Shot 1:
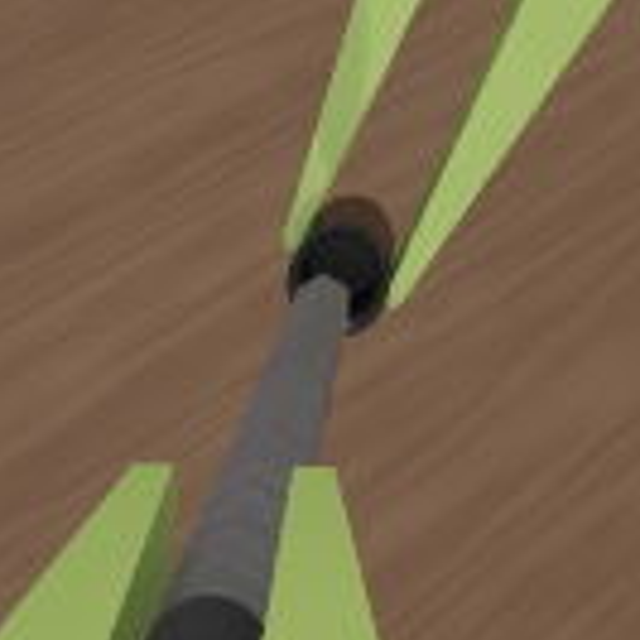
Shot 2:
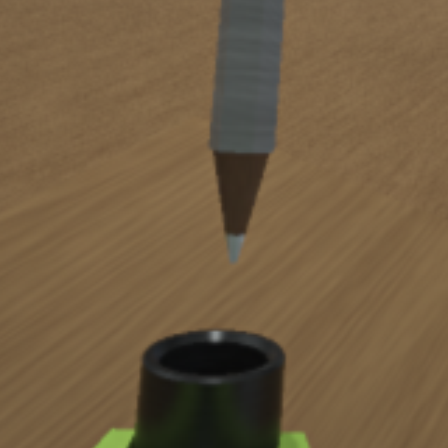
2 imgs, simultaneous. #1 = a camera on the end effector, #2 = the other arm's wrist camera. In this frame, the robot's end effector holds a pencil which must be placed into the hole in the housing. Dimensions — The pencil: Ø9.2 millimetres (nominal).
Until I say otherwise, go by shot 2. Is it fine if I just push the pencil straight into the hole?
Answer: Yes. It's lined up and straight, so push it straight in.
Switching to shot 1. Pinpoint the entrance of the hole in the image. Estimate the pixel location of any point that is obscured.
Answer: (339, 280)
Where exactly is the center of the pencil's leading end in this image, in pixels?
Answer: (328, 286)
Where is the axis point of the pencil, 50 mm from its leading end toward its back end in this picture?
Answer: (303, 365)
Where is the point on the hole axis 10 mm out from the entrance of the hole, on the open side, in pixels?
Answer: (335, 292)
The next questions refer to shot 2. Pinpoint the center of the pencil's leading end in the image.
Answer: (233, 262)
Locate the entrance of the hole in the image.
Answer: (215, 351)
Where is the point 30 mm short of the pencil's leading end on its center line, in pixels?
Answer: (249, 40)
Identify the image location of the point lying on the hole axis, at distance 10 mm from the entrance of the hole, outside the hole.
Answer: (221, 271)
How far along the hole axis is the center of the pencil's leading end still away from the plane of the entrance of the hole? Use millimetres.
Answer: 11.3 mm
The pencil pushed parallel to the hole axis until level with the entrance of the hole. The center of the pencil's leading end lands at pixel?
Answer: (226, 353)
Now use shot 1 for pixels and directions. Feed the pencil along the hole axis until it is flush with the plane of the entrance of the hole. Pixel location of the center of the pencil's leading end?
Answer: (332, 273)
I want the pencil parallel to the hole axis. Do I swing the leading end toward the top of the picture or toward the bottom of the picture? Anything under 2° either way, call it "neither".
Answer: neither
